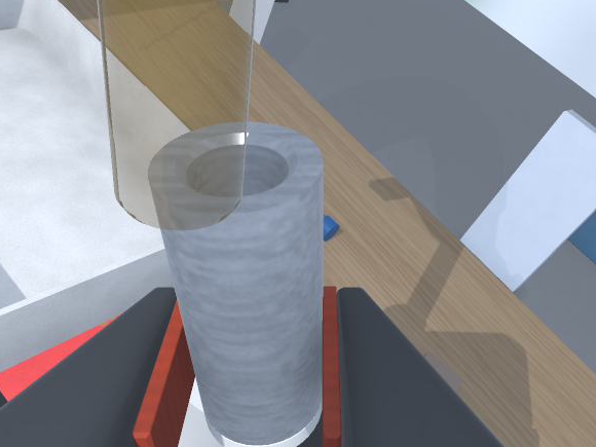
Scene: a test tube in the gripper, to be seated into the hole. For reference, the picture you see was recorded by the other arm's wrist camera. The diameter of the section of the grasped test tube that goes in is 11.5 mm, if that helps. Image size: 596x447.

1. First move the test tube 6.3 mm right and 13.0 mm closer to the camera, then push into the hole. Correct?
No. That move goes the wrong way. Tilt the test tube's rear end 8.8 degrees left, pivoting on its tip. Move the test tube 6.3 mm right and 13.0 mm farther from the camera. Then slide it straight in.

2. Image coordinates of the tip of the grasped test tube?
[180, 198]

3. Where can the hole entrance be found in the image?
[236, 162]

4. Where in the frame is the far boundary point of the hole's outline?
[231, 137]

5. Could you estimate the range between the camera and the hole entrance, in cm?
6.6 cm

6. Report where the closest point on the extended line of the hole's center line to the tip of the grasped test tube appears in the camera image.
[232, 126]

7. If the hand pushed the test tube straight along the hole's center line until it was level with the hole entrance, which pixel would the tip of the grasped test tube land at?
[188, 237]

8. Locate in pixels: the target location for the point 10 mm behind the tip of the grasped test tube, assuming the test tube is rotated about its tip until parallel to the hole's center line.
[160, 98]
